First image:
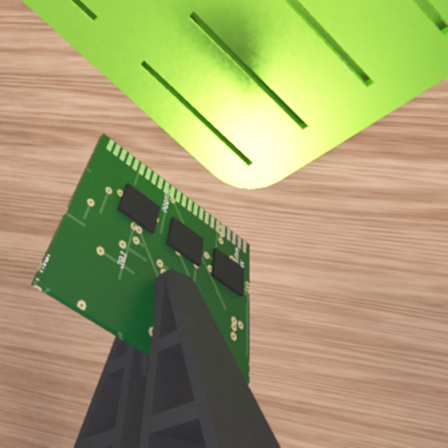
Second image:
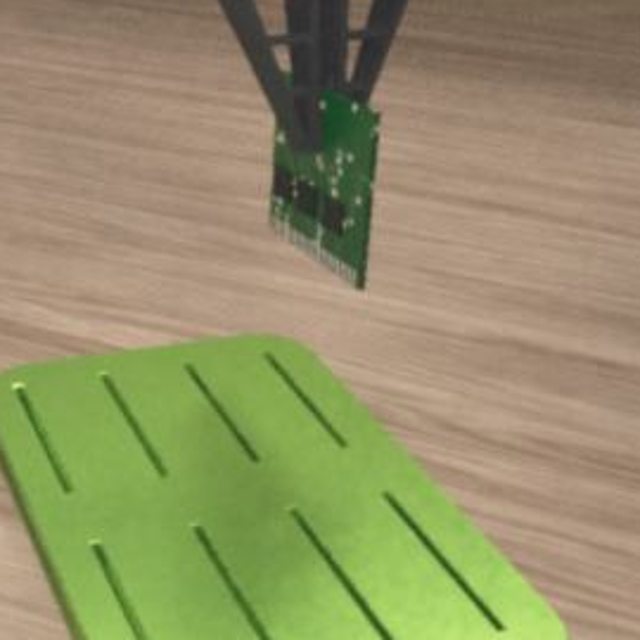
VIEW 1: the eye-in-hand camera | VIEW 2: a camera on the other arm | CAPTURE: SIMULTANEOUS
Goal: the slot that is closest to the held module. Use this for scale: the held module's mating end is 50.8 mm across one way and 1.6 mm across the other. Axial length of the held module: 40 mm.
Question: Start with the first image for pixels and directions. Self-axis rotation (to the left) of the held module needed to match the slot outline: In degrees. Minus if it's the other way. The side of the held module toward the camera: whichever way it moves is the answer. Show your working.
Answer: Across its leading end, its midline runs from (103, 135) to (246, 243)
Matched to the slot, that would run from (104, 135) to (245, 243)
So it's rolled about 0°
Final answer: 0
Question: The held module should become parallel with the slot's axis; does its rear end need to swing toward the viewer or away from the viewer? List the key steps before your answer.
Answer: If it were straight, the held module would be seen about 42° from end-on
It's seen about 46° from end-on
Its rear end leans 46 - 42 = 4° away from the viewer, so its leading end points toward the viewer
Final answer: toward
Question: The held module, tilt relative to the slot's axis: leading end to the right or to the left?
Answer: left
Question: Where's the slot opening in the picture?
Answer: (198, 115)
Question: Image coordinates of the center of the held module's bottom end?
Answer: (179, 192)
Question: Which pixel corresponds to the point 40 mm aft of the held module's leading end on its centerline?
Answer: (149, 352)
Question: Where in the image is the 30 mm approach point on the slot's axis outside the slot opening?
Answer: (181, 170)
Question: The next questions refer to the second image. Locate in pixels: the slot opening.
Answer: (302, 395)
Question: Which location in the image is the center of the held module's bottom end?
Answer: (313, 257)
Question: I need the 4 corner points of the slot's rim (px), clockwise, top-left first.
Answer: (261, 352), (267, 351), (348, 445), (341, 446)
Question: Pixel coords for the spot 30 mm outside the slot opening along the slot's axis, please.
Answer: (312, 290)
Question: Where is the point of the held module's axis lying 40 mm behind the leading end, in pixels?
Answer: (325, 90)
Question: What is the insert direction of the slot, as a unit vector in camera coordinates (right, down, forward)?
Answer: [-0.02, 0.85, 0.52]
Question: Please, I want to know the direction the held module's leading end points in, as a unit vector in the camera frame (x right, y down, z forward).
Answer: [-0.01, 0.90, 0.43]
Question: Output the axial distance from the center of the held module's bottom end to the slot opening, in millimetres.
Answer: 38.4 mm
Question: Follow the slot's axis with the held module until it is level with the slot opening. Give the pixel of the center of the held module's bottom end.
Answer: (300, 393)
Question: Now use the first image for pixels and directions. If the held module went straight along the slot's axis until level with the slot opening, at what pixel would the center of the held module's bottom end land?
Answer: (200, 117)
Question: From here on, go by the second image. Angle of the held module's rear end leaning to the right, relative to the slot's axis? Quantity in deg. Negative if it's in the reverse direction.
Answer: -1
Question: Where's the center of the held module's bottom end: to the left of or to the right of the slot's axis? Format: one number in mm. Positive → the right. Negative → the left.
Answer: -0.6
